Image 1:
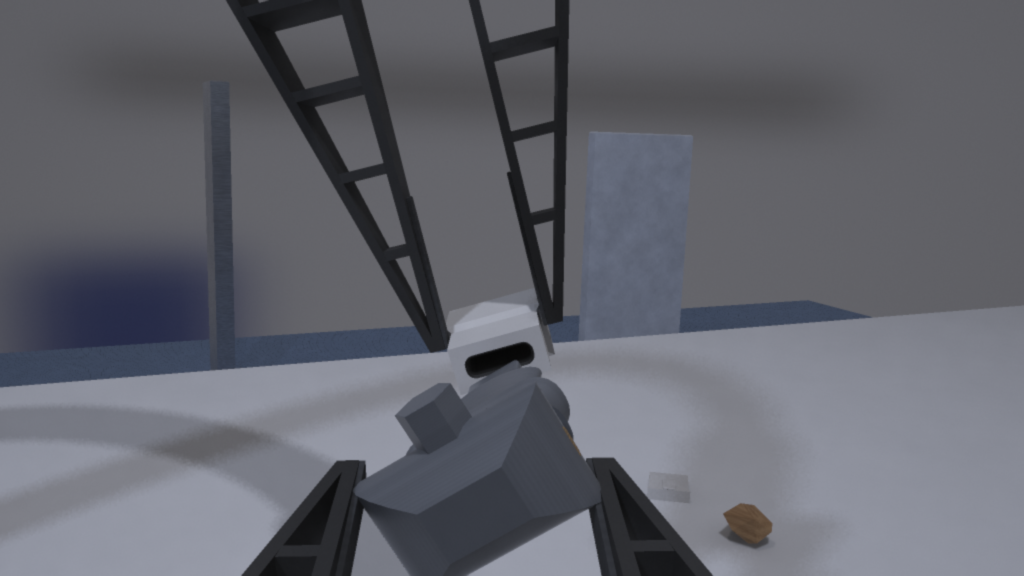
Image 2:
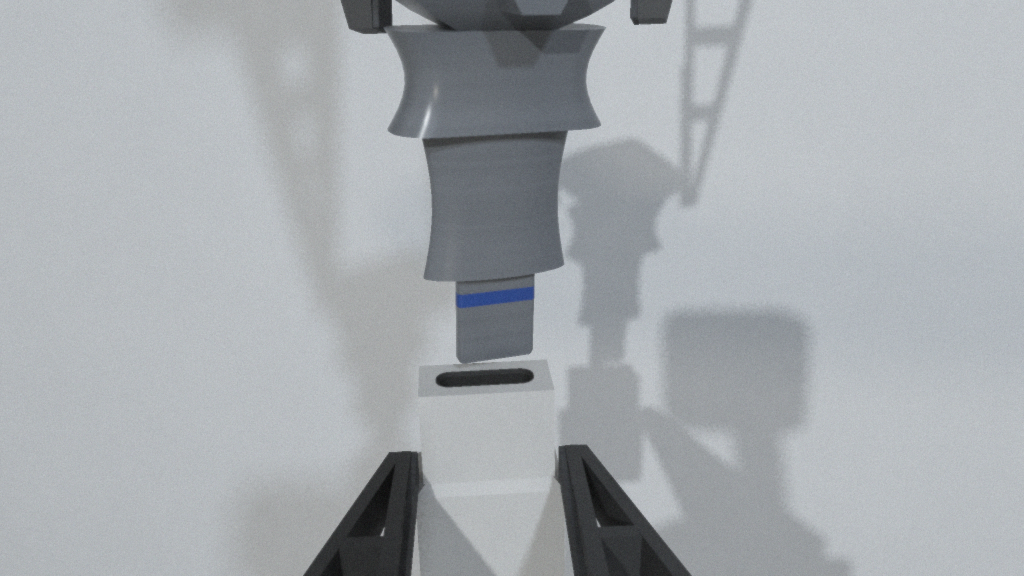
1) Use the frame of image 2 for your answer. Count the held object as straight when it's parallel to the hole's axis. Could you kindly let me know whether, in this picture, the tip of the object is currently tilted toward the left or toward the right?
The tip is tilted toward the left.
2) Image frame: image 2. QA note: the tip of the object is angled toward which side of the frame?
Left
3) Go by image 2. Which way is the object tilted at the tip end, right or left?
Left
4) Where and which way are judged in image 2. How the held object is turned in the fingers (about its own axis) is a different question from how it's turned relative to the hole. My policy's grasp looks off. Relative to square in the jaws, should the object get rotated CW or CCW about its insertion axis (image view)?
CW
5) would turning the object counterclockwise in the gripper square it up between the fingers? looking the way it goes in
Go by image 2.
no
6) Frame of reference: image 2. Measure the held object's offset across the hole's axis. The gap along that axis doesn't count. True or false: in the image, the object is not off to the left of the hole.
True
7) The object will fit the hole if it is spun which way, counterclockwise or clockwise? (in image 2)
clockwise
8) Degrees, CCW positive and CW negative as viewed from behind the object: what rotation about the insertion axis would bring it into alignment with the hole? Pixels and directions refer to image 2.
-16°
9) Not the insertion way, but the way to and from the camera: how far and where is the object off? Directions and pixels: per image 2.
3.1 mm too far from the camera
